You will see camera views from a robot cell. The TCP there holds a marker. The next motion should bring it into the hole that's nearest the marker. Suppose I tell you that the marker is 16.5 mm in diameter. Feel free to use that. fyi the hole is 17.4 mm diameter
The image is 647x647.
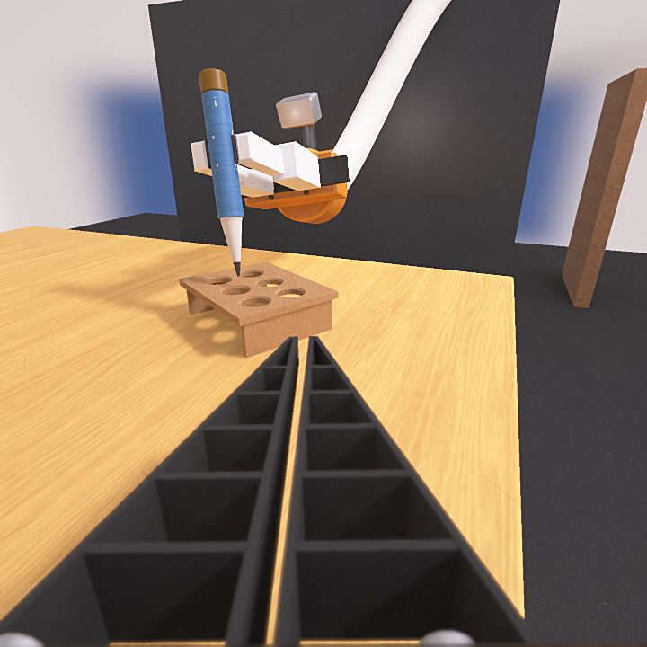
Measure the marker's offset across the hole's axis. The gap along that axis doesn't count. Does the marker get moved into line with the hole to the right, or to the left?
left
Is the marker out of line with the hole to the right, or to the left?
right
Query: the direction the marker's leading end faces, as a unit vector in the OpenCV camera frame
[0.10, 0.98, 0.16]
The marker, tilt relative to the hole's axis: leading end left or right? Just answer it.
Right
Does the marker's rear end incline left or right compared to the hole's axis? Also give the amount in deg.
Left, 2°
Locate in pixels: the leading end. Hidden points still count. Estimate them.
[238, 276]
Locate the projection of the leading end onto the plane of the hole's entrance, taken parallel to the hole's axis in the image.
[239, 286]
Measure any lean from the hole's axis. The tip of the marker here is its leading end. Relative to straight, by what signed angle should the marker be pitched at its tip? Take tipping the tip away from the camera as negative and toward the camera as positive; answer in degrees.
-16°
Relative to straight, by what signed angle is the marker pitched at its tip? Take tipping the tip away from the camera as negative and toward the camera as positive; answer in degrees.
+16°
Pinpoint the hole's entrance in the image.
[235, 289]
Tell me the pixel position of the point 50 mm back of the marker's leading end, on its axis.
[228, 199]
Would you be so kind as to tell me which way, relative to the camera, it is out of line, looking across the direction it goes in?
Away from the camera
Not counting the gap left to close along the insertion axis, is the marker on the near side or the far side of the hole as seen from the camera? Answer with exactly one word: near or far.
far
